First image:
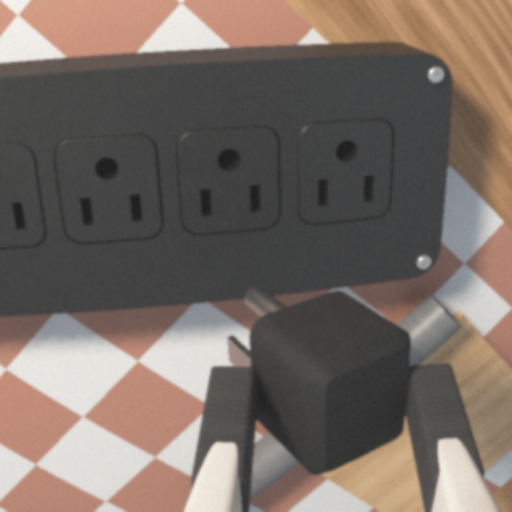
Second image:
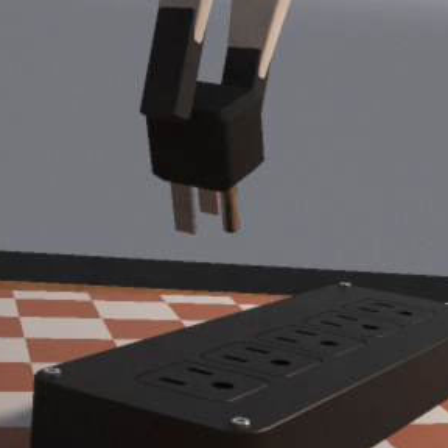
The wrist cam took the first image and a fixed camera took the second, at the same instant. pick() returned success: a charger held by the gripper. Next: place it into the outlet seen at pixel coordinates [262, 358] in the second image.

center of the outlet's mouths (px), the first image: [229, 182]
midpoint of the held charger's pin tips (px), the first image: [254, 319]
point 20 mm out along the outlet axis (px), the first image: [240, 212]
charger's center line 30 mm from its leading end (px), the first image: [336, 386]
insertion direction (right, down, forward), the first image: [-0.22, -0.29, 0.93]
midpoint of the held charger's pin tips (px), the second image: [213, 226]
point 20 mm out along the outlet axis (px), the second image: [268, 288]
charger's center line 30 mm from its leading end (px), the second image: [205, 127]
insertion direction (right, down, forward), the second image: [-0.09, 0.98, 0.15]
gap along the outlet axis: 34.5 mm
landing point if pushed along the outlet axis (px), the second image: [204, 344]
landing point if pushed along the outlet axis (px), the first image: [233, 249]

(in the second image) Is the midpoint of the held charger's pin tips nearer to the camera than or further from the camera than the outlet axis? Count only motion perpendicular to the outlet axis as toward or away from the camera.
further

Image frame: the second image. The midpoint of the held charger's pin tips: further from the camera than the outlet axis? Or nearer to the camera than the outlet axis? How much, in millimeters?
further, 9.3 mm

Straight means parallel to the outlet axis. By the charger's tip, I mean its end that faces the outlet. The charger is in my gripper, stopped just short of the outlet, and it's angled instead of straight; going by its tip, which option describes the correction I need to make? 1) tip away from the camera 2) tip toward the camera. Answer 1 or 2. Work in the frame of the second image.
2

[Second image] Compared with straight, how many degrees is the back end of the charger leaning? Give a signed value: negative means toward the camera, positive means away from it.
-19°

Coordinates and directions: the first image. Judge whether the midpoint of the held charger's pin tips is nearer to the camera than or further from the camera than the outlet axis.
further

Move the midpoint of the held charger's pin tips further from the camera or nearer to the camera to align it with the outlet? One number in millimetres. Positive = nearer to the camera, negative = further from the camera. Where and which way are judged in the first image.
+18.6
